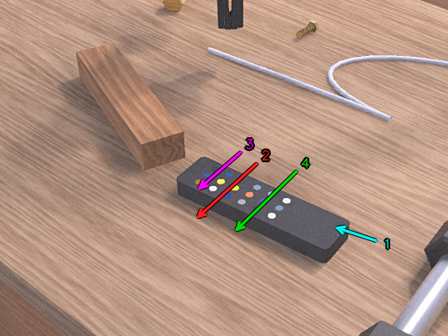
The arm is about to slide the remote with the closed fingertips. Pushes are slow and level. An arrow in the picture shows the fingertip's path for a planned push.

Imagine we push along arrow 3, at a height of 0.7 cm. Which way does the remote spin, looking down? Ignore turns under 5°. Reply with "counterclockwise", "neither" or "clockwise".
counterclockwise
